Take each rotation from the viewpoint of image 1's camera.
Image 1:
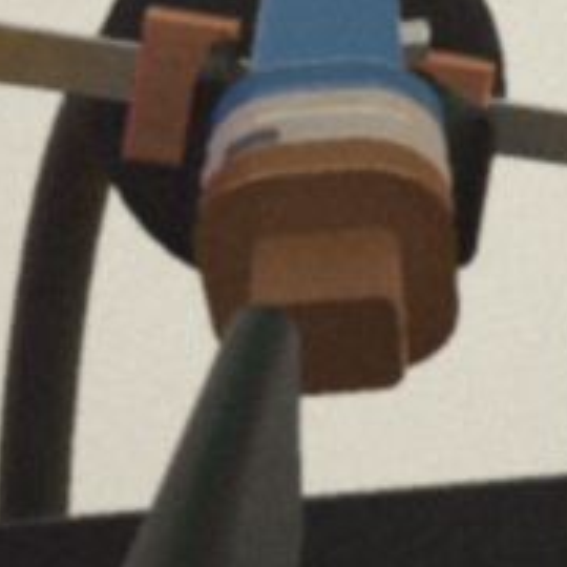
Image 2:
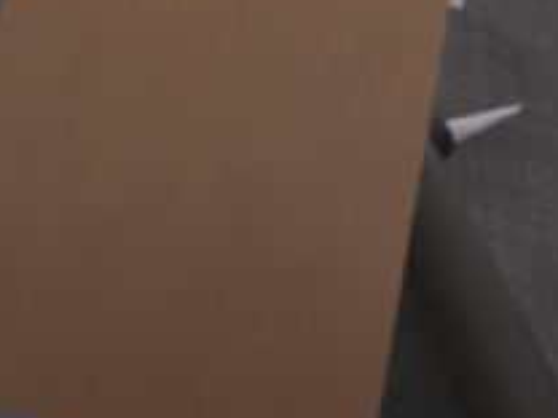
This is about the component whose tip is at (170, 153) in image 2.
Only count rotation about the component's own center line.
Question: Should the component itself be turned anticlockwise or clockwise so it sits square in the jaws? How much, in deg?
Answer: 16° clockwise
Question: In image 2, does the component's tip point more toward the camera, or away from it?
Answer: away
